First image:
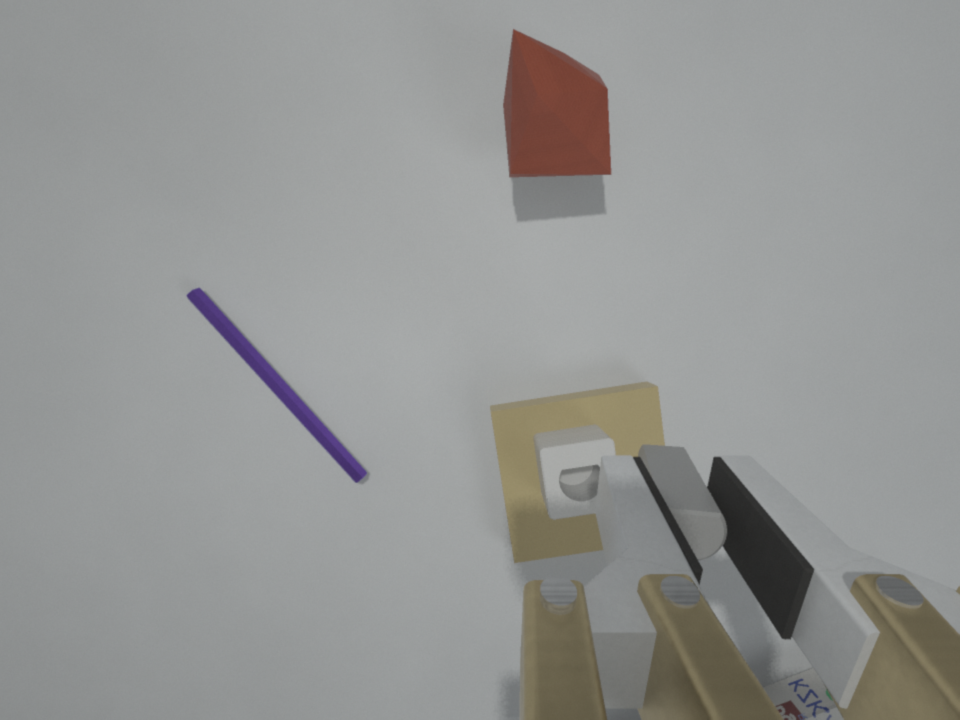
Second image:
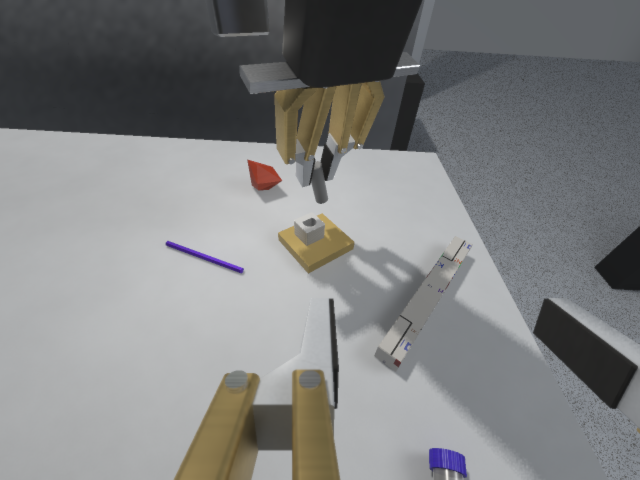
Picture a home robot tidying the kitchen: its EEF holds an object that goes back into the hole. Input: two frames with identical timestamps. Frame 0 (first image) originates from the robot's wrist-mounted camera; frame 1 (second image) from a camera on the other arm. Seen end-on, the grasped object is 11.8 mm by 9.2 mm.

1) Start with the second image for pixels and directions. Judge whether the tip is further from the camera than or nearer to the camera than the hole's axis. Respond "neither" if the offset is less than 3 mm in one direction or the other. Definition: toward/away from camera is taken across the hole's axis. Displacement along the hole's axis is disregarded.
Further
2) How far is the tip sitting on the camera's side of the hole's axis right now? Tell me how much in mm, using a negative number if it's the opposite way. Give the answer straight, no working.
-17
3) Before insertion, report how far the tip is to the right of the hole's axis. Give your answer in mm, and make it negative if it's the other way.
+10
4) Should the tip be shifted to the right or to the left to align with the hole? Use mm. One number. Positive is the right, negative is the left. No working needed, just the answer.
-10
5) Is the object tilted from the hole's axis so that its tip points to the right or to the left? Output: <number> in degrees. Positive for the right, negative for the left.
+11.9
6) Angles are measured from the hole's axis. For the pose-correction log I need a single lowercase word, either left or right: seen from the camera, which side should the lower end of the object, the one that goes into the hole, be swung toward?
left
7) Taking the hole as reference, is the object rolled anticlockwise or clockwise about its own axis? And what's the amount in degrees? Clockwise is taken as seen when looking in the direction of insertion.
8.9 degrees clockwise
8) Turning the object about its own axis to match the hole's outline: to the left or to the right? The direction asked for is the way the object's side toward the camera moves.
Right
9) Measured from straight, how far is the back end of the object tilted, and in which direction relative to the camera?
7.8°, toward the camera
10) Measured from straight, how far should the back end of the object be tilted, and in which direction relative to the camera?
7.8°, away from the camera
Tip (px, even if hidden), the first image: (662, 457)
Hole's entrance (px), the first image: (581, 479)
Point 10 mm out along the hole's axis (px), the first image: (589, 493)
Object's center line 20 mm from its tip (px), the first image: (673, 488)
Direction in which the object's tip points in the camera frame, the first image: [0.25, -0.12, 0.96]
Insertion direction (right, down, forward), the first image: [0.00, -0.11, 0.99]
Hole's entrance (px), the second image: (309, 221)
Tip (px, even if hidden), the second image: (321, 199)
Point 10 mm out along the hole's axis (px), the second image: (309, 213)
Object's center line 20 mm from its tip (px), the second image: (318, 182)
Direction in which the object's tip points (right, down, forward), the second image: [0.16, 0.61, 0.78]
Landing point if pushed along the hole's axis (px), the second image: (321, 210)
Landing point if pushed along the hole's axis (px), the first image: (645, 443)
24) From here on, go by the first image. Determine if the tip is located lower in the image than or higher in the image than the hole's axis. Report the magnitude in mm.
10 mm higher
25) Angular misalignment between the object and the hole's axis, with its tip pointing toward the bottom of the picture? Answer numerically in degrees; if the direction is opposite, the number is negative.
-1.0
